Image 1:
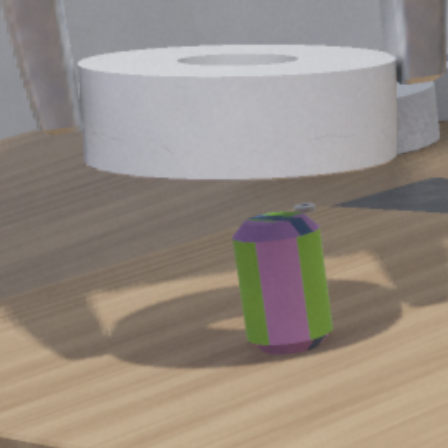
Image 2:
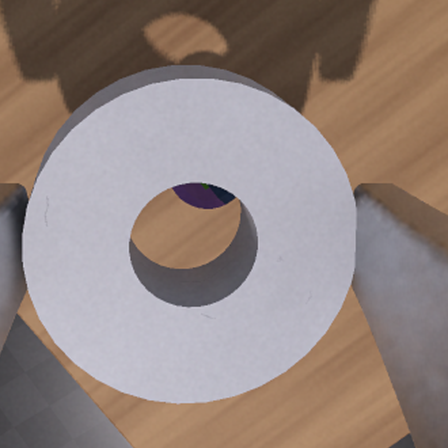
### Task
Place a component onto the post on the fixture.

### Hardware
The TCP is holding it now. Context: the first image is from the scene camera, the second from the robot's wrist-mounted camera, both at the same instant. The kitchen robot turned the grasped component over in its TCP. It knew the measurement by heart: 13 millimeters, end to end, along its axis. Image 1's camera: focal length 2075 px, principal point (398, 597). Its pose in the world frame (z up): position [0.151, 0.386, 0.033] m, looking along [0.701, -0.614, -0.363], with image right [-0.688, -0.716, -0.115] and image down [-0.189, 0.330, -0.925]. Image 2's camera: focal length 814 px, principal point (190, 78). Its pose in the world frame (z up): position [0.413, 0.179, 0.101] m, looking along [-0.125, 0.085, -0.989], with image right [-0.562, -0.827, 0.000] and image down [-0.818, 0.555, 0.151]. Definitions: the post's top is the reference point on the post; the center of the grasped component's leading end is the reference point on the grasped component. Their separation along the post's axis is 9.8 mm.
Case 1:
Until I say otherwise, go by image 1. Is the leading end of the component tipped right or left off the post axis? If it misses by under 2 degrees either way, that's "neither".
left

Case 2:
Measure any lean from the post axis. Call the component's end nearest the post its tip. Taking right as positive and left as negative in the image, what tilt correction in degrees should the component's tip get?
6°

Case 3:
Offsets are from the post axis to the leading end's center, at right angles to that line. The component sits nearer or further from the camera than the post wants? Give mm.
Nearer, 3.6 mm.

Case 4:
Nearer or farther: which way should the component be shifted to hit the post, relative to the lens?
Farther
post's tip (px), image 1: (274, 218)
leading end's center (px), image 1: (241, 157)
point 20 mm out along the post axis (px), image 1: (254, 77)
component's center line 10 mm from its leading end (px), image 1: (238, 84)
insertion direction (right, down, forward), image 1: [0.12, 0.92, 0.36]
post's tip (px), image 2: (207, 173)
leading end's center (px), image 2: (183, 213)
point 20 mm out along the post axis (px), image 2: (211, 213)
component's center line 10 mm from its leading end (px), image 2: (191, 236)
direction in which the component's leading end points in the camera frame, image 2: [-0.11, -0.14, 0.98]
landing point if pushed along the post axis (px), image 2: (184, 194)
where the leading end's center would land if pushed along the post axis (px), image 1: (251, 226)

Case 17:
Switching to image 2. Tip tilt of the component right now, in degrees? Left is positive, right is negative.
+6°
